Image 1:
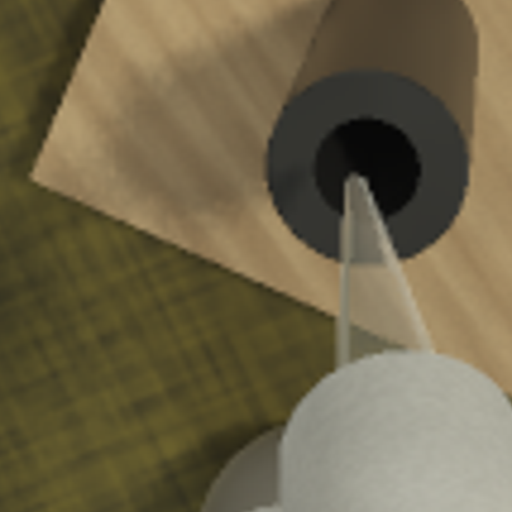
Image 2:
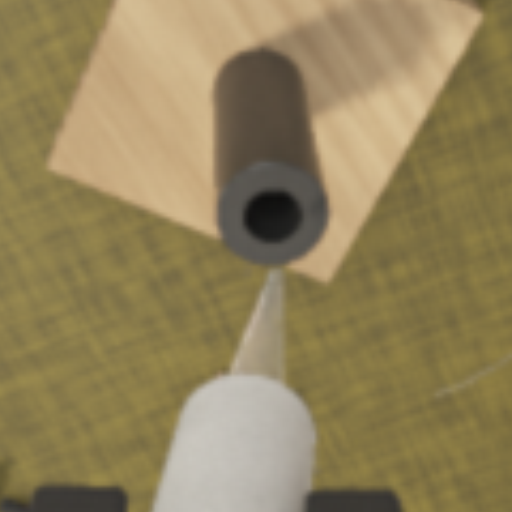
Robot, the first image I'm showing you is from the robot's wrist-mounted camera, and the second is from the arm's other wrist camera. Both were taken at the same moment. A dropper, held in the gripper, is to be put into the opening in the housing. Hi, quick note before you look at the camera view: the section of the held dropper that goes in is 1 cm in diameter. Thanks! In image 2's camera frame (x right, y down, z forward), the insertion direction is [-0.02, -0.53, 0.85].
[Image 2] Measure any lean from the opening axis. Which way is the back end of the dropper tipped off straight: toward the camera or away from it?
The back end is tipped toward the camera.
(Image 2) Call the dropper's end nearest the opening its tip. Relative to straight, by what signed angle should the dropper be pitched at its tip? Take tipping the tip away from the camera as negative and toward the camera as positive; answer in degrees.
+7°
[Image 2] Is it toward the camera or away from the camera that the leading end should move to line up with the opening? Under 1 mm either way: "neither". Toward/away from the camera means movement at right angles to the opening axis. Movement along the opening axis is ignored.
toward
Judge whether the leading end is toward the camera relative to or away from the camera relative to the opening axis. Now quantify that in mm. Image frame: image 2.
3 mm away
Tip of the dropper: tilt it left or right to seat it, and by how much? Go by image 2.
Left by 6°
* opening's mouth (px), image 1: (367, 170)
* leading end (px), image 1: (355, 185)
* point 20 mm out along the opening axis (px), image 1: (353, 225)
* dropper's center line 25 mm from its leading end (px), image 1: (374, 294)
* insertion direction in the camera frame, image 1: [0.02, -0.31, 0.95]
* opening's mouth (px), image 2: (272, 216)
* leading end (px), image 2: (277, 273)
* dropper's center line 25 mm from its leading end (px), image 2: (264, 337)
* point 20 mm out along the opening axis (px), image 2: (278, 270)
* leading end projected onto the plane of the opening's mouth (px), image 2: (272, 230)
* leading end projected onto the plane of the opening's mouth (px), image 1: (366, 143)
